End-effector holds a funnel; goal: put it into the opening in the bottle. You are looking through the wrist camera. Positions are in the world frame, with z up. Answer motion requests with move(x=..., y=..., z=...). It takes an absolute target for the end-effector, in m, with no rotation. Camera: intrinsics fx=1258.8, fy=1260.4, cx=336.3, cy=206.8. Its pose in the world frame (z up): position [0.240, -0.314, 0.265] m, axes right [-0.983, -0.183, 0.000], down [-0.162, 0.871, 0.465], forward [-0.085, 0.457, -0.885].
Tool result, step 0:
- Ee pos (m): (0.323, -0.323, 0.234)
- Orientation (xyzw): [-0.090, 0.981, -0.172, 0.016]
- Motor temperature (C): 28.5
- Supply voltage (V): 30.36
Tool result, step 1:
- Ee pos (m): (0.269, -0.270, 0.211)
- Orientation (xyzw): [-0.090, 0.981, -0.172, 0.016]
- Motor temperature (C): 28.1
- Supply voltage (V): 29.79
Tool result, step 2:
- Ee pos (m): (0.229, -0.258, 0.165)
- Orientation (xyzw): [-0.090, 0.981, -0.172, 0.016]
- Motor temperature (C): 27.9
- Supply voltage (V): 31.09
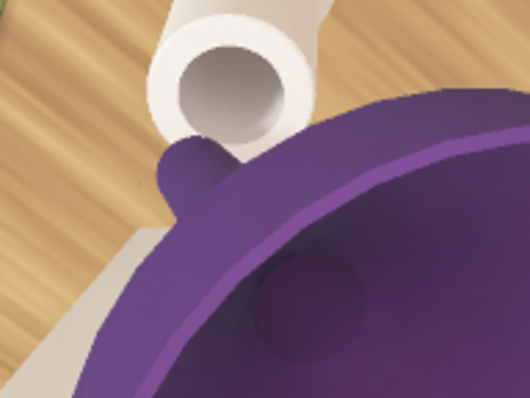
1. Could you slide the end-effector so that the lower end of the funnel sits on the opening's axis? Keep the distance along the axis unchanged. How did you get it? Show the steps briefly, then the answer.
Now at (0.229, -0.258, 0.165)
Move by (-0.003, -0.009, 0.000)
x: 0.229 - 0.003 = 0.226
y: -0.258 - 0.009 = -0.267
z: 0.165 + 0.000 = 0.165
Answer: move(x=0.226, y=-0.267, z=0.165)

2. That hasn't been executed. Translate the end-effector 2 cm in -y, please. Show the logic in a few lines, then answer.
Now at (0.229, -0.258, 0.165)
Move by (0.000, -0.020, 0.000)
x: 0.229 + 0.000 = 0.229
y: -0.258 - 0.020 = -0.278
z: 0.165 + 0.000 = 0.165
Answer: move(x=0.229, y=-0.278, z=0.165)
